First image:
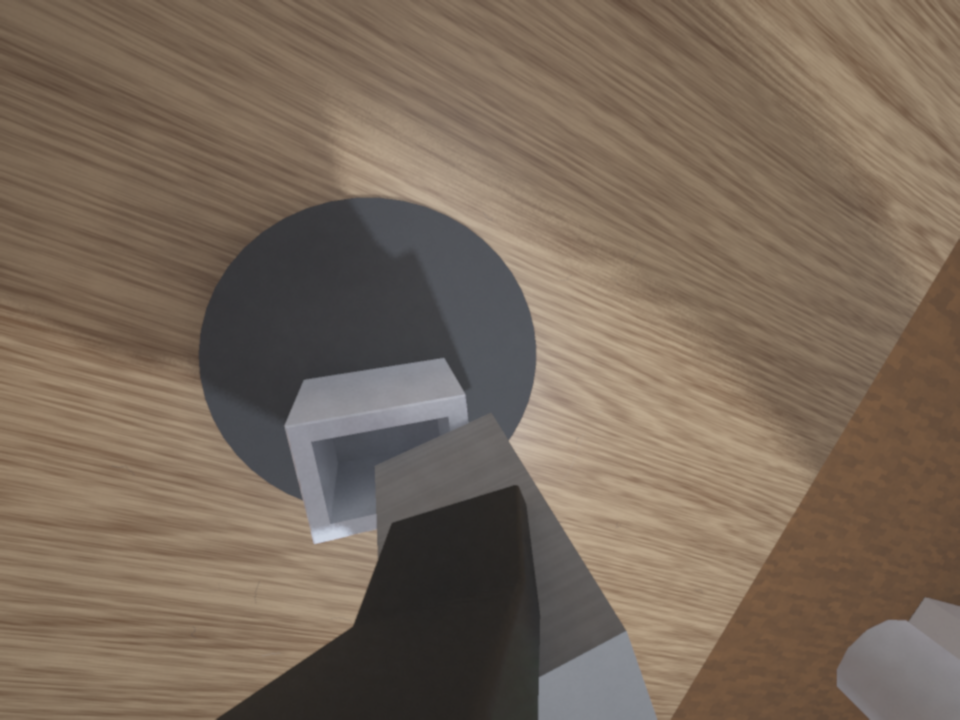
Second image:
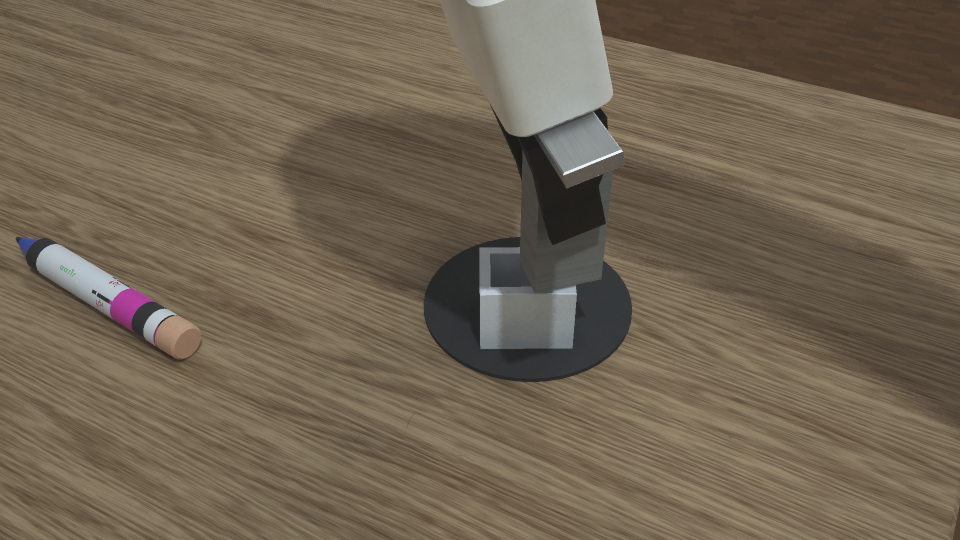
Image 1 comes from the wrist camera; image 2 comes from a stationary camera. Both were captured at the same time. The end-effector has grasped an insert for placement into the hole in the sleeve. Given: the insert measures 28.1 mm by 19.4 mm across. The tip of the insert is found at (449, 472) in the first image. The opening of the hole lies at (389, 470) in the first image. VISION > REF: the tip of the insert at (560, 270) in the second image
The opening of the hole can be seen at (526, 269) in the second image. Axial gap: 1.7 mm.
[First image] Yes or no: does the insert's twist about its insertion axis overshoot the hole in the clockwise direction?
No

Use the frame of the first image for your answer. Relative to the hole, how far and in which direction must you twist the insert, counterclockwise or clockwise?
Twist it 16° clockwise.

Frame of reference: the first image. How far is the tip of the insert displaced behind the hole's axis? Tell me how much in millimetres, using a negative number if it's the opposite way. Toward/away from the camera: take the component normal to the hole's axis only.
3.3

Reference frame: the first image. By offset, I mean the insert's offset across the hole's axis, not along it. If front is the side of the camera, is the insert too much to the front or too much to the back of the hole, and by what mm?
Too much to the back, 3.3 mm.
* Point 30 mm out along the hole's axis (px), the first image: (397, 562)
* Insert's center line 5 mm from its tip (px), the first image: (453, 484)
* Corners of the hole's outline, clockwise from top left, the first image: (311, 441), (448, 416), (458, 495), (330, 524)
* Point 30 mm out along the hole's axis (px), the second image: (528, 210)
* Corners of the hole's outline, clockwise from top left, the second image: (490, 253), (561, 252), (564, 286), (490, 287)
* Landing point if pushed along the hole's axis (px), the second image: (559, 273)
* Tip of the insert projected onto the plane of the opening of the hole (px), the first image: (448, 468)
